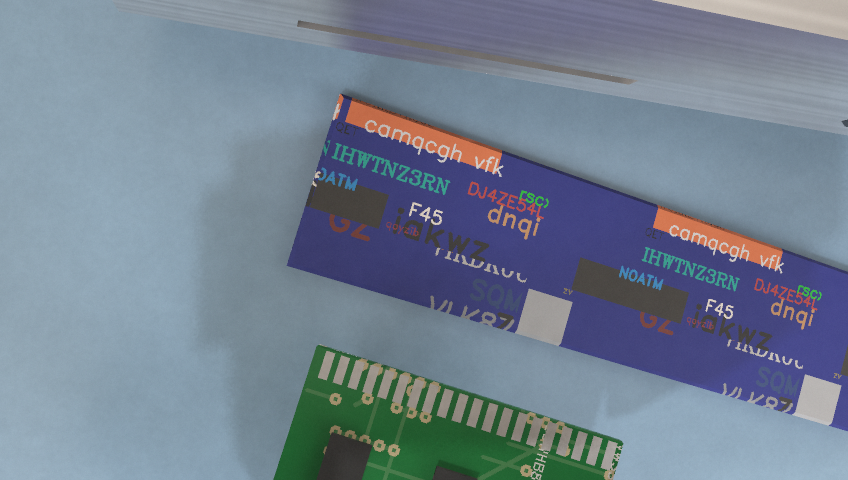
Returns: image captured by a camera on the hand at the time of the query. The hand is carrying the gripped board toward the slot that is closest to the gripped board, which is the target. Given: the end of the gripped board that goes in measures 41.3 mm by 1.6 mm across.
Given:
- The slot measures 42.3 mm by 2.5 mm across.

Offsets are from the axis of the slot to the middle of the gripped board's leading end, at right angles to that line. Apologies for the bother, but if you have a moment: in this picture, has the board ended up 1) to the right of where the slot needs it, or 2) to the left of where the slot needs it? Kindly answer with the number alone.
1
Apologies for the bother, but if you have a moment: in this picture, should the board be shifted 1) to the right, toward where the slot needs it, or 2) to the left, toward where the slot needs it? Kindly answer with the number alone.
2
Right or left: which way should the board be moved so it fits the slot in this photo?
left
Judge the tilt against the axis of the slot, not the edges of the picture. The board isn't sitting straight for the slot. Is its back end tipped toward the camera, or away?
Toward
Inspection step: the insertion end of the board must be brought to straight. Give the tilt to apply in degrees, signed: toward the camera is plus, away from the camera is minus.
3.5°
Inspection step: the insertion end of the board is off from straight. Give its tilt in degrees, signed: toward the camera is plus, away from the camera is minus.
-3.5°
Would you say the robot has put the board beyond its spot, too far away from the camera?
Yes
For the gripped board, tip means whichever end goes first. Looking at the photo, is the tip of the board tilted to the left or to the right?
To the right.
